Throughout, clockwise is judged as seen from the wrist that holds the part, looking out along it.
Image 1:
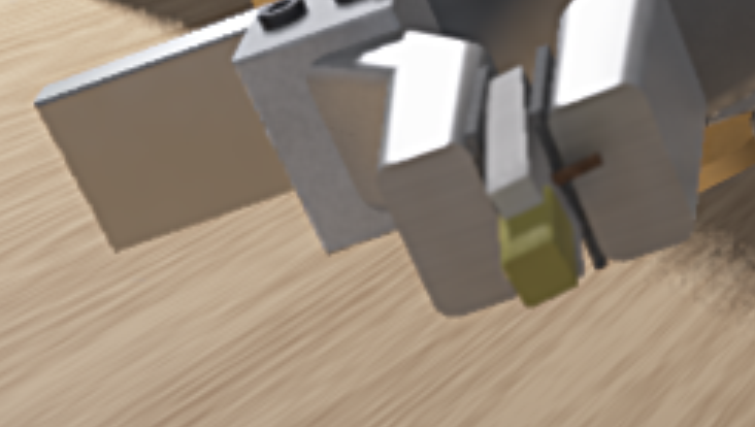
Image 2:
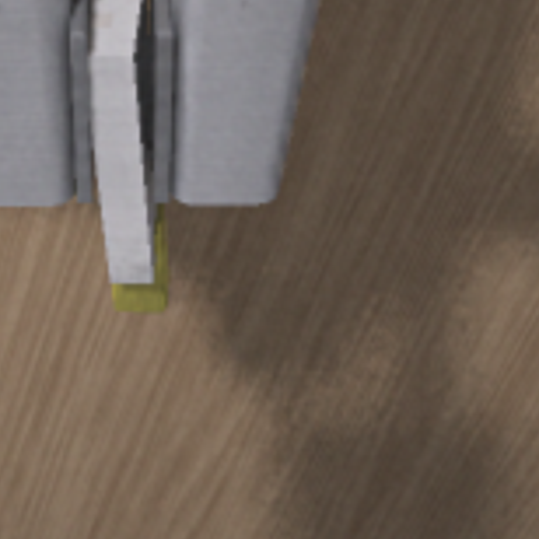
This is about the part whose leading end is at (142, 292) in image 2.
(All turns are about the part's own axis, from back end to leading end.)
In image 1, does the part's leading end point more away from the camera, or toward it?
toward
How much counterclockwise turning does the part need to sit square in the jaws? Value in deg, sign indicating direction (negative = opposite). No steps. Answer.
6
